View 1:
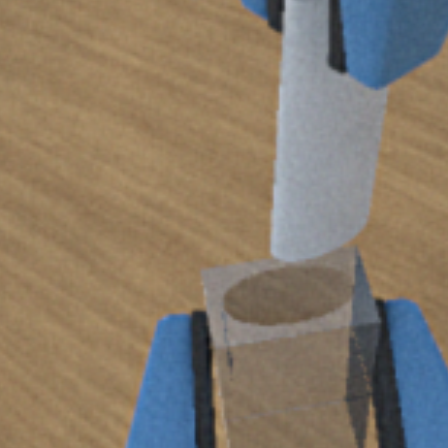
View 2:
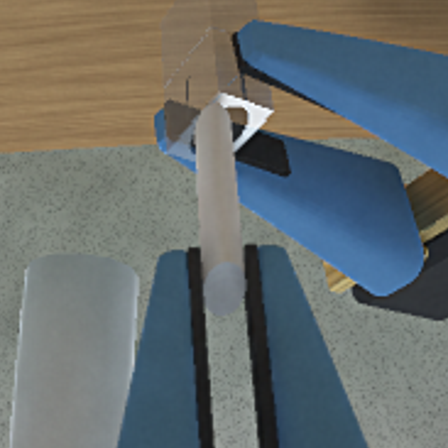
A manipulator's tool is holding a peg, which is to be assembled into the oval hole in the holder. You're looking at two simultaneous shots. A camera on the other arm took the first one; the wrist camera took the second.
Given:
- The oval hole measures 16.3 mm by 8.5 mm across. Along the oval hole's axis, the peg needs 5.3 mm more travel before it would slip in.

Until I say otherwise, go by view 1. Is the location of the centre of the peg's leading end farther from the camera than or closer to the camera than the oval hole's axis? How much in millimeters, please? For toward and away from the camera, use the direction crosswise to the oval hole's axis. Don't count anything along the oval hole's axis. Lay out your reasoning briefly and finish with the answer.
View 1: tip at (320, 231), oval hole at (288, 294)
View 2: tip at (213, 132), oval hole at (218, 132)
Let g be the gap along the axis, d the offset away from view 1's camera, and s the offset to the right in view 1
s ≈ 3.8 mm
In view 1 it looks 7.5 mm out along the axis: 0.6 g + 0.8 d - 0.02 s = 7.5
In view 2 it looks -0.1 mm out along the axis: 0.77 g - 0.46 d - 0.44 s = -0.1
Solving: g = 5.3 mm, d = 5.5 mm
Answer: Farther, 5.5 mm
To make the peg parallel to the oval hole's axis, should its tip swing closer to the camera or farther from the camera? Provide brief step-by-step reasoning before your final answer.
If it were straight, the peg would be seen about 41° from end-on
It's seen about 46° from end-on
Its tail end leans 46 - 41 = 5° farther from the camera, so its tip points closer to the camera
Answer: Farther
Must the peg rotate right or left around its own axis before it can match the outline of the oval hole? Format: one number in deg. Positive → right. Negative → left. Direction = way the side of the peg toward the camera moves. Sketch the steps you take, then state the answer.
Across its tip, its midline runs from (274, 256) to (363, 209)
Matched to the oval hole, that would run from (262, 237) to (376, 226)
So it's rolled about 28° right
Answer: -28
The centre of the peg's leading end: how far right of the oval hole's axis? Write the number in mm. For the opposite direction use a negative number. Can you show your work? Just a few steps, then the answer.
Tip at (320, 231), oval hole at (288, 294)
Gap along the axis ≈ 5.3 mm
Pushed straight in, it lands at (319, 259)
Its miss has a component of 31.0 px right
Scale that way ≈ 8.2 px/mm
Offset = 31.0 / 8.2 = 3.8 mm
Answer: +3.8
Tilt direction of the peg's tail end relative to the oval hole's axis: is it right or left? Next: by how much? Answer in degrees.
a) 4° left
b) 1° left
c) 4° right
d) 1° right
c
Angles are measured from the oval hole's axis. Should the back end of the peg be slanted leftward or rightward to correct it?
It should be slanted leftward.
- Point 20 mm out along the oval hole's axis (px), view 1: (286, 178)
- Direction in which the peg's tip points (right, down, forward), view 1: [-0.04, 0.62, 0.78]
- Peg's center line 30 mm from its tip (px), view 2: (222, 268)
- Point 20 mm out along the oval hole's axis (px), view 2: (227, 220)
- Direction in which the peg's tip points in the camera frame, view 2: [-0.04, -0.82, 0.57]
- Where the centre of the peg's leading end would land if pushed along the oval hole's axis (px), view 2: (211, 110)
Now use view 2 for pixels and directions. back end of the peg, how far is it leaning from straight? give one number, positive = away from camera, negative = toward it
-6°
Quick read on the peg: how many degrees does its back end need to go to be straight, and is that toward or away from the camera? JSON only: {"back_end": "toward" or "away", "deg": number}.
{"back_end": "away", "deg": 6}
